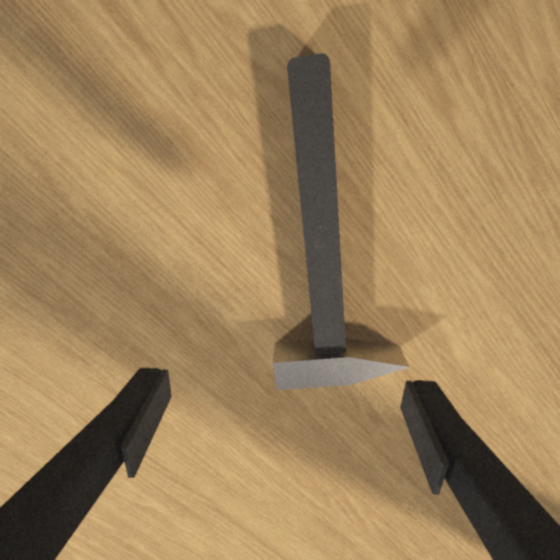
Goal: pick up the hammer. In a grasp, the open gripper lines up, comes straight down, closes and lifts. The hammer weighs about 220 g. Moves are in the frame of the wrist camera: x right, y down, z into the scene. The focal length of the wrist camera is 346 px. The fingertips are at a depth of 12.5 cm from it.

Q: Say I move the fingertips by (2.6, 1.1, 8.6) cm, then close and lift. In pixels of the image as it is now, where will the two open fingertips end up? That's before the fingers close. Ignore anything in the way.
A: (256, 358) and (394, 365)

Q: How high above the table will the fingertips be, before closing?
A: 1.0 cm

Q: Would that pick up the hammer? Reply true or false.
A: false
